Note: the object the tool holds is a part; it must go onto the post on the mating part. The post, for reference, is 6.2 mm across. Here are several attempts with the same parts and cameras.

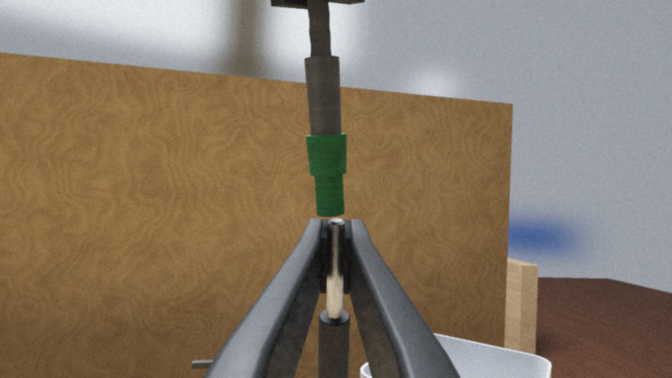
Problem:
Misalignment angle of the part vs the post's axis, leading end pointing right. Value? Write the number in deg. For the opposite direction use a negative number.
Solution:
+4.2
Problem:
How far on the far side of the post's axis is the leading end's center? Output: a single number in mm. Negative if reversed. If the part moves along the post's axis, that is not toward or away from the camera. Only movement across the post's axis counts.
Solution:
-1.0
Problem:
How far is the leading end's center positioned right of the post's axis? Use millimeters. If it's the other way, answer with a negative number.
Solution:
-2.1
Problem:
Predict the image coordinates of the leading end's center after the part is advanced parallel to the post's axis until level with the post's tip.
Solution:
(330, 221)

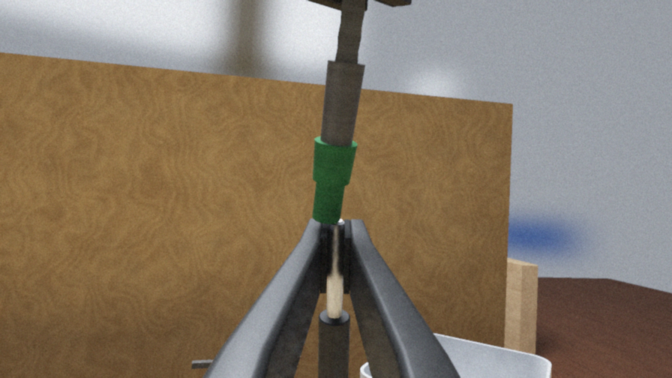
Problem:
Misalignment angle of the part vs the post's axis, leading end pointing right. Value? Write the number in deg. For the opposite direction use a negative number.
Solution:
-6.2
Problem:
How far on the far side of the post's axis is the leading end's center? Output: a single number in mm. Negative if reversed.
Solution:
-1.9
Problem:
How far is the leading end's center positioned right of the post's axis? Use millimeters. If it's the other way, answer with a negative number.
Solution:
-3.8
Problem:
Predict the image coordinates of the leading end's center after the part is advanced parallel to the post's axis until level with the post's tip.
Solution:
(326, 221)

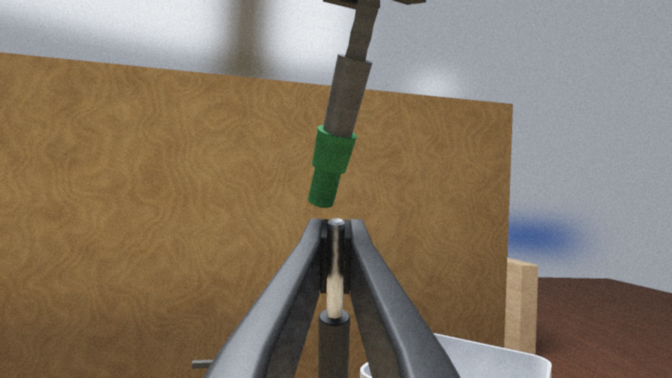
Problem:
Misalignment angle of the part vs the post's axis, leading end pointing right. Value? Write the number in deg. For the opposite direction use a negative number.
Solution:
-11.9
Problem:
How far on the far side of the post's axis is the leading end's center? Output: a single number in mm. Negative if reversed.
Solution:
+8.9
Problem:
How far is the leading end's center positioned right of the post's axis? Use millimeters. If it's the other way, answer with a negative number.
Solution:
-6.2
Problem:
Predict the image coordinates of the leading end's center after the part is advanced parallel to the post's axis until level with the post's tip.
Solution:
(320, 212)

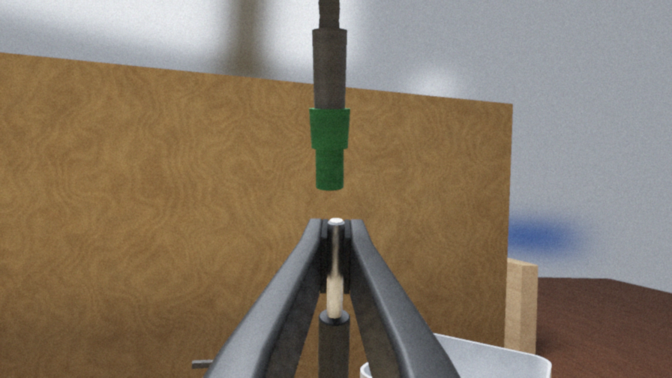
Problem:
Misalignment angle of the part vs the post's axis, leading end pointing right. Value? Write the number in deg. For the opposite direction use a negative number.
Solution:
+0.9
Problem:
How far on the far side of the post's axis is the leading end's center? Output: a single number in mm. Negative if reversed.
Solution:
+2.9
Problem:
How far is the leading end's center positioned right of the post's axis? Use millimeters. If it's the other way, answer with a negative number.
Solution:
-2.7
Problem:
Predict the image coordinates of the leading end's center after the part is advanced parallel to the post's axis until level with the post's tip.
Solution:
(329, 217)

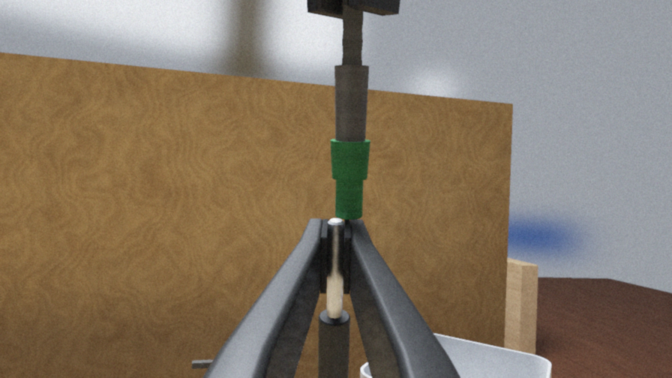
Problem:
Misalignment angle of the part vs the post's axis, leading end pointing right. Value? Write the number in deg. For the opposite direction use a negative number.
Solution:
+0.4
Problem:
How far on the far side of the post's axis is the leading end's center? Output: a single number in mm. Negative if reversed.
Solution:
+4.5
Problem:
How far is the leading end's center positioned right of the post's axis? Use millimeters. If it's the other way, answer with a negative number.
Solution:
+4.7
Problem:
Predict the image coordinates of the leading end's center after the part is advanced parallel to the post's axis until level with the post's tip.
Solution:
(348, 216)

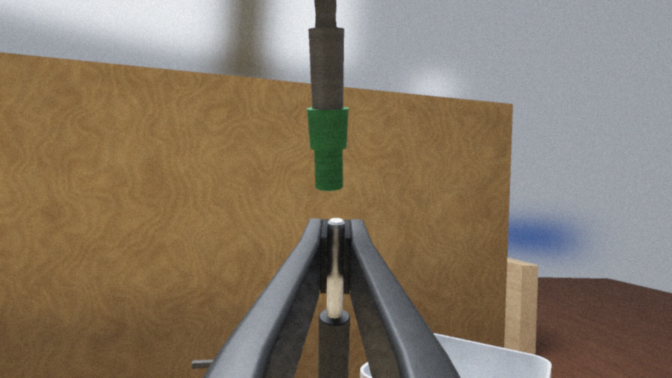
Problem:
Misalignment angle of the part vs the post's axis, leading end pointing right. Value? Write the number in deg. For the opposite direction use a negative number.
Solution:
+1.8
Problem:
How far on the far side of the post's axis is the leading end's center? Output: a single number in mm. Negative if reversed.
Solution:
+2.9
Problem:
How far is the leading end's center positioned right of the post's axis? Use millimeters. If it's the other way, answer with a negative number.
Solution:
-2.9
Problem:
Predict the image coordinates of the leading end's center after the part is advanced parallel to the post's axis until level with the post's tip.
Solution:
(328, 217)

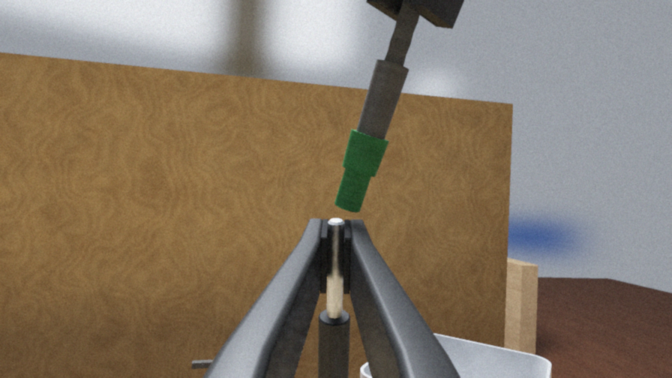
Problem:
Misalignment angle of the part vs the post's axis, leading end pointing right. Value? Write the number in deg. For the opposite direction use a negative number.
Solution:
-15.9
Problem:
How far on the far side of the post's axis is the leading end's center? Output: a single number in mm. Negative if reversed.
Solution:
+6.1
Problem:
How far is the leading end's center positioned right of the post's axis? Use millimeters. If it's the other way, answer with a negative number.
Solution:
+4.0
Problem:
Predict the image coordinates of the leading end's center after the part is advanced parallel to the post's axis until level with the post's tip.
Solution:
(346, 215)

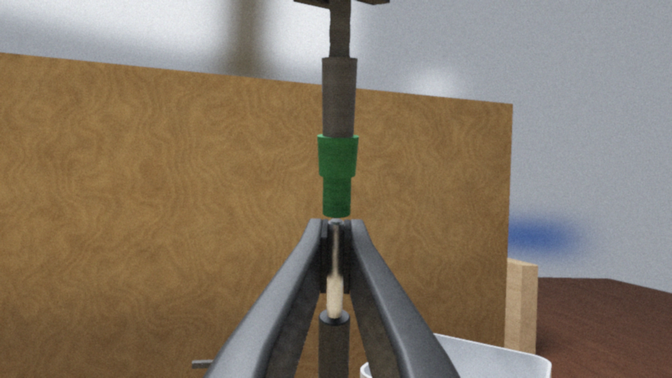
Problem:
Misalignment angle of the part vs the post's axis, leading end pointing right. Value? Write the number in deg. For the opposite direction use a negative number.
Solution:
0.0
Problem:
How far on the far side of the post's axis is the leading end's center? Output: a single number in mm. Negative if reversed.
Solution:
0.0
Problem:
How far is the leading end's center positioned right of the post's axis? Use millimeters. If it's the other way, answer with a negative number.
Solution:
0.0
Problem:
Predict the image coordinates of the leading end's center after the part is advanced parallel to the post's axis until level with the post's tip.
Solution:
(336, 220)
